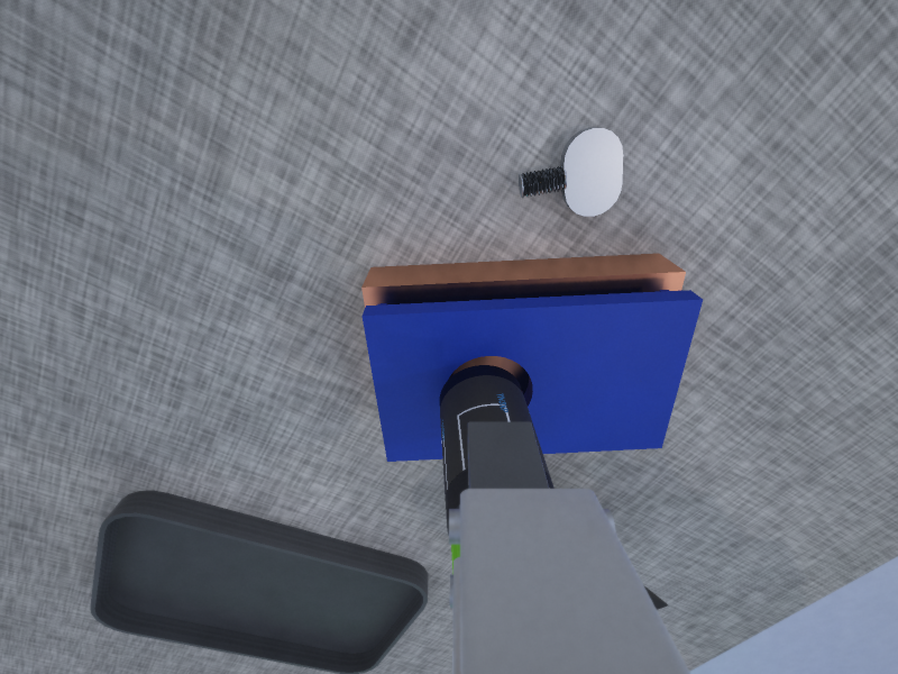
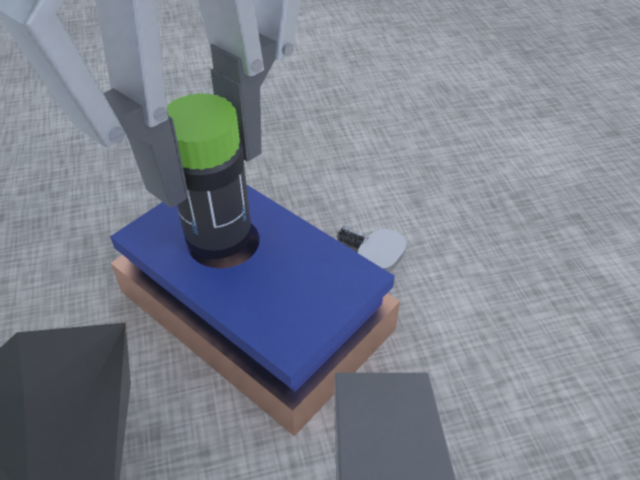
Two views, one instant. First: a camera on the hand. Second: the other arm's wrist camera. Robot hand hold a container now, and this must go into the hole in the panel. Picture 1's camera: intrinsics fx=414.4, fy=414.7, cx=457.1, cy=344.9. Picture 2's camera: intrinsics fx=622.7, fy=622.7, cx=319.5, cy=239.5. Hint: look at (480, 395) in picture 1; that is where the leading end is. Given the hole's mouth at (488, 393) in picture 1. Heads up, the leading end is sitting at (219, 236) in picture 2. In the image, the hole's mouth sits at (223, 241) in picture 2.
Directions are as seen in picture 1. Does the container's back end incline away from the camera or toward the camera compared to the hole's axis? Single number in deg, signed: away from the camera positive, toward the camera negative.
3

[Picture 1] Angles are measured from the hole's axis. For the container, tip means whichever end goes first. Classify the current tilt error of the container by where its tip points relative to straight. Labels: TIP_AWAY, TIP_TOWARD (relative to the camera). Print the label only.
TIP_TOWARD

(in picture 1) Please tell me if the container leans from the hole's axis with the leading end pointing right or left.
Left

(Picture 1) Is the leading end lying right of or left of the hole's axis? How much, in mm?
Left, 2.9 mm

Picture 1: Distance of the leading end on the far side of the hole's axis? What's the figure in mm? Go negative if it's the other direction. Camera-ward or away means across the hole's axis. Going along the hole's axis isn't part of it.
-0.5
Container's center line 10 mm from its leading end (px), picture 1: (484, 415)
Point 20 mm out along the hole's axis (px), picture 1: (494, 434)
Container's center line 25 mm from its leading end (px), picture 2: (211, 193)
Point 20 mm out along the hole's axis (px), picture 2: (217, 205)
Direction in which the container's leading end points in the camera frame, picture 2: [-0.01, 0.64, 0.77]
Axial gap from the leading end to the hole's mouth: 0.9 mm
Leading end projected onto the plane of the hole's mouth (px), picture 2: (219, 237)
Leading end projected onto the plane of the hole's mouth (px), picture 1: (479, 393)

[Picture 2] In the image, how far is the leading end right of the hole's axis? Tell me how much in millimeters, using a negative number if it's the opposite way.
-1.6

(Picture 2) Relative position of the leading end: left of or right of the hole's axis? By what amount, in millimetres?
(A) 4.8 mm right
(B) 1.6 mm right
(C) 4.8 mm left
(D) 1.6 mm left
D
